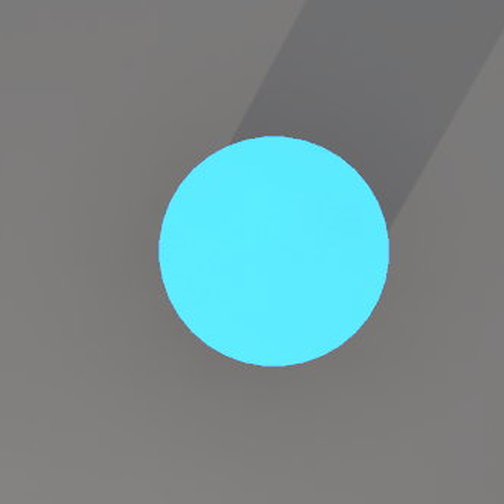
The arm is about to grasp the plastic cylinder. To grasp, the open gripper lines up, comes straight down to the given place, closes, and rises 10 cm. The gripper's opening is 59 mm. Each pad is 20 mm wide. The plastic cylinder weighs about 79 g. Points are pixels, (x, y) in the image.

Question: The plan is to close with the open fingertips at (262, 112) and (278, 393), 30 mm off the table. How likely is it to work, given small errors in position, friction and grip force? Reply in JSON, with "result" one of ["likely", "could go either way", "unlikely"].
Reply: {"result": "likely"}
